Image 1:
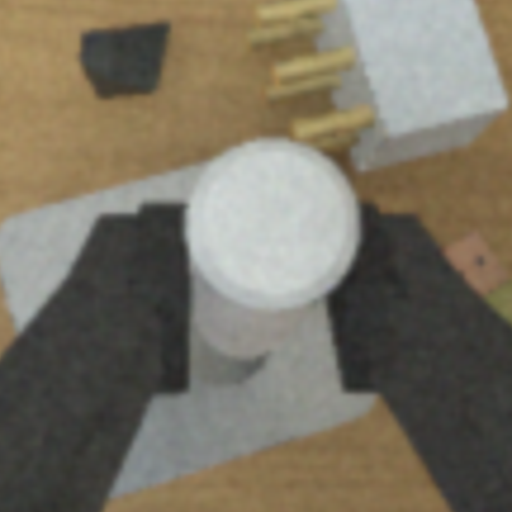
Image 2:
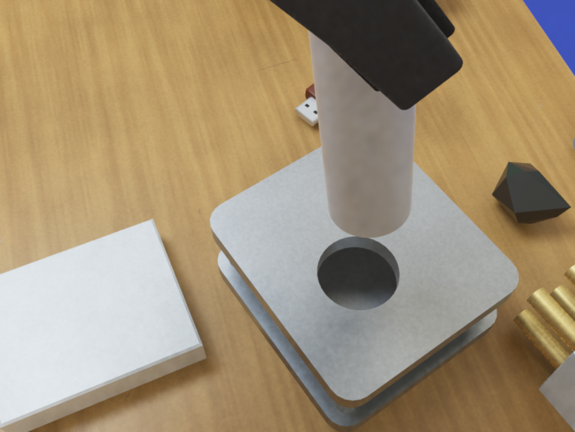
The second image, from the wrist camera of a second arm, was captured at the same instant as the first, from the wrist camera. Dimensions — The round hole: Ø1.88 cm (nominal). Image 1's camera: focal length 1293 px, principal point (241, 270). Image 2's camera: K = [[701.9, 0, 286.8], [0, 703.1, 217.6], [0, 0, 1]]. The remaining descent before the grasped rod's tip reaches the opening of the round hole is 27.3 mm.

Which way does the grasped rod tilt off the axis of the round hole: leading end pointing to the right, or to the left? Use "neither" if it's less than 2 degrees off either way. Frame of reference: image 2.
Right
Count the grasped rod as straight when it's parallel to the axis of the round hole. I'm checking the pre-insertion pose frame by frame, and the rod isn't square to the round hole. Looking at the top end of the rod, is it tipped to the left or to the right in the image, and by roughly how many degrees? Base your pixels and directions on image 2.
To the left, about 7°
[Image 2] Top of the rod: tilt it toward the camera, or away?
Toward
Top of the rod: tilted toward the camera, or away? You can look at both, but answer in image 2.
Away
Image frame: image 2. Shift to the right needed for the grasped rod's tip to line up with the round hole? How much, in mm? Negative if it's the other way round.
0.0
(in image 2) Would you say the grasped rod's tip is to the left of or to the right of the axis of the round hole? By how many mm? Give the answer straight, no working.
0.0 mm
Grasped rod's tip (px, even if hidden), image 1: (245, 306)
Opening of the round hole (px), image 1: (222, 333)
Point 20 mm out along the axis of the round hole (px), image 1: (238, 314)
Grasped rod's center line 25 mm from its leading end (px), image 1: (251, 288)
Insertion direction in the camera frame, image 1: [-0.15, 0.20, 0.97]
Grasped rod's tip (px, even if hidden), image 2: (369, 207)
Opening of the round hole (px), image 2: (358, 272)
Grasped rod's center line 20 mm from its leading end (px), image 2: (367, 137)
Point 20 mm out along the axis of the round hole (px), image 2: (366, 227)
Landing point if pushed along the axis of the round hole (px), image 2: (358, 271)
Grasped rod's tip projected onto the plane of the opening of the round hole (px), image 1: (221, 332)
